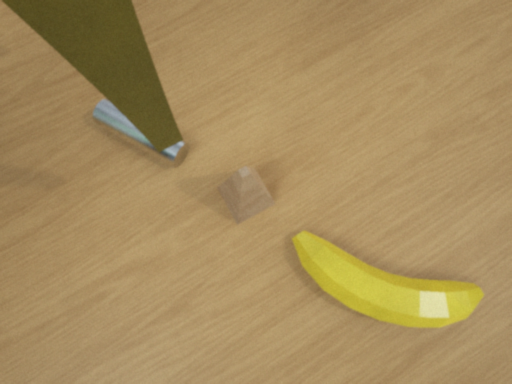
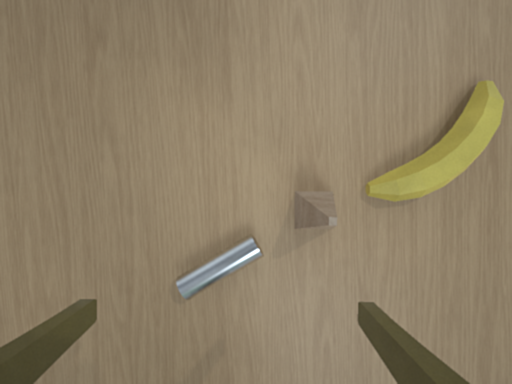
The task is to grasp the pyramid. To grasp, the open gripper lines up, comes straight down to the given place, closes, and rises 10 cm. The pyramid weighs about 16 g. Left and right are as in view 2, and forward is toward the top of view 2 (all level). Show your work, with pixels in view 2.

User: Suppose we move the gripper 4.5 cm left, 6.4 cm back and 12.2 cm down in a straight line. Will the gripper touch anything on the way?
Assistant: Path of the gripper's tip: [227, 310] to [187, 318]
Height above the table: 13.2 cm to 1.0 cm
Nothing is in the way.
Answer: No
